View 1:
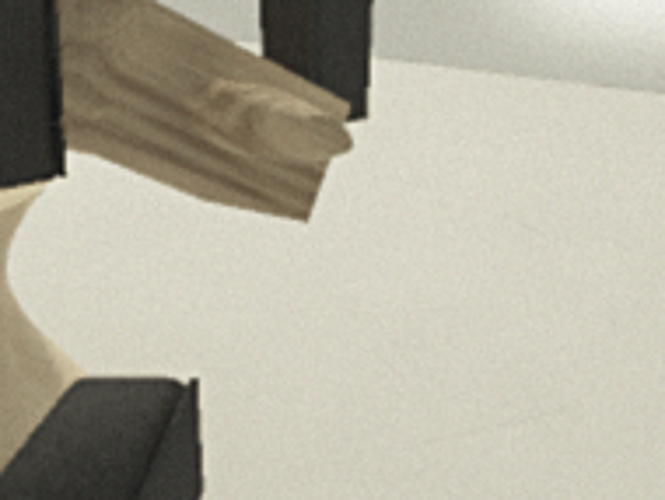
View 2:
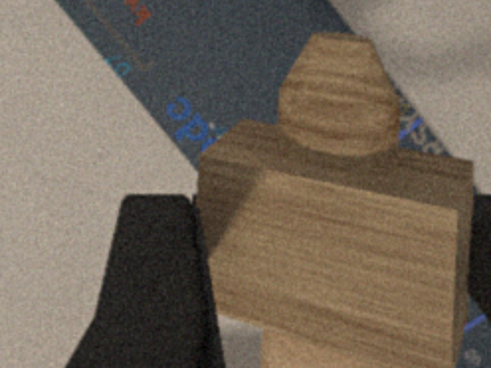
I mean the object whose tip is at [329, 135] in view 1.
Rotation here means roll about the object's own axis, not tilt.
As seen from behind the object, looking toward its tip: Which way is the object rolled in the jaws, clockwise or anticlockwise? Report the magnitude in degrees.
anticlockwise, 29 degrees
